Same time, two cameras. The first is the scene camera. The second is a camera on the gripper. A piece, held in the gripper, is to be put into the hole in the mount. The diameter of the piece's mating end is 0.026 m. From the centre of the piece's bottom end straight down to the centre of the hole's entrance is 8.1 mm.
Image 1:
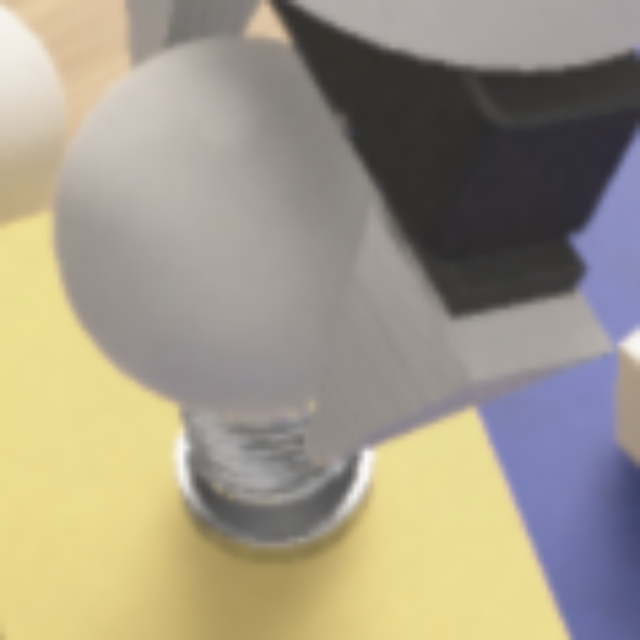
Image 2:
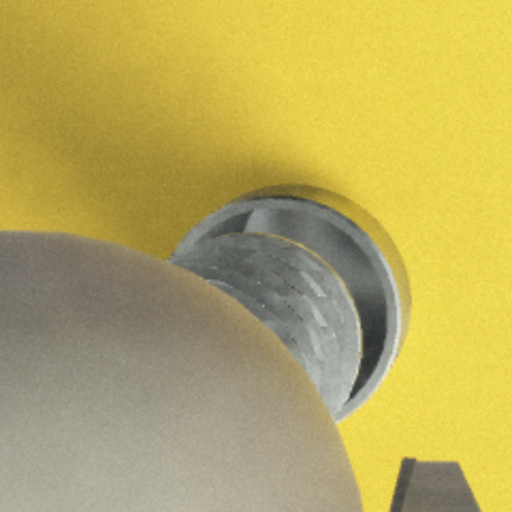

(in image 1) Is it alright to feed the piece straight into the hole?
Yes. It's lined up and straight, so guide it straight in.
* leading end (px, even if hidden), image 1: (270, 430)
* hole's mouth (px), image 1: (273, 455)
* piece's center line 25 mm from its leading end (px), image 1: (259, 345)
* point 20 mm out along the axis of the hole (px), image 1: (265, 389)
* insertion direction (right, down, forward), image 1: [0.06, 0.53, 0.85]
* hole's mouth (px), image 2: (276, 317)
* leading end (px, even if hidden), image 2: (253, 339)
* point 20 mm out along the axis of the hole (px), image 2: (216, 378)
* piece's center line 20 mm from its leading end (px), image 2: (185, 408)
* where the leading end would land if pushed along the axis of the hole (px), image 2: (275, 317)
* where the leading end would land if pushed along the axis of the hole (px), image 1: (274, 456)
